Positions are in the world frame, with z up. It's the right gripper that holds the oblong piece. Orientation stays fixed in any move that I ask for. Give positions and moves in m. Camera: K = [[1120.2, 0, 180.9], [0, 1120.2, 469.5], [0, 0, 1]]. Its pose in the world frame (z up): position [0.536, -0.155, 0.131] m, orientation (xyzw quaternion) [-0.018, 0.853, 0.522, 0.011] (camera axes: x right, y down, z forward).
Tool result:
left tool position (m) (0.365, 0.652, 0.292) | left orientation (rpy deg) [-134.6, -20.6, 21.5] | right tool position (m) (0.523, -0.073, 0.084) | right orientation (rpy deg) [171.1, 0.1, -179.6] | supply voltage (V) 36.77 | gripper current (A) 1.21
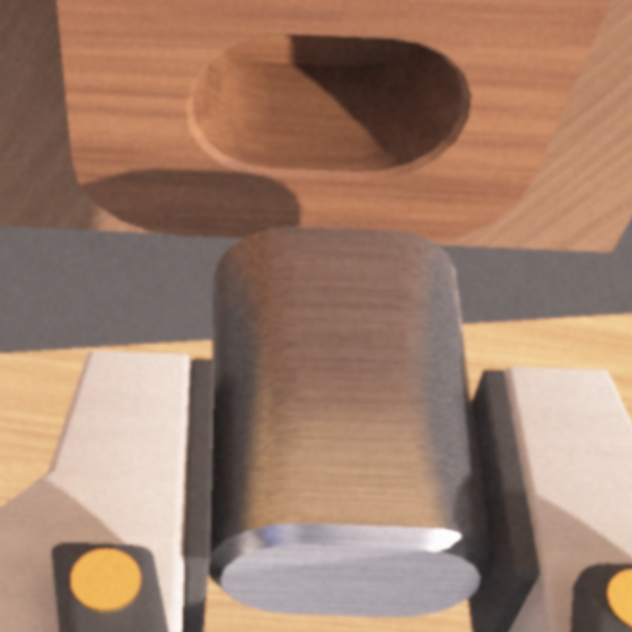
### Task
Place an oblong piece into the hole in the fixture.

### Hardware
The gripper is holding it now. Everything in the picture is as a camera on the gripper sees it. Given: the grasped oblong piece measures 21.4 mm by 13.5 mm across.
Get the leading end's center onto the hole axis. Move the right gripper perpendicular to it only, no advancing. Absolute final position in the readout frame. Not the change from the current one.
(0.524, -0.081, 0.084)
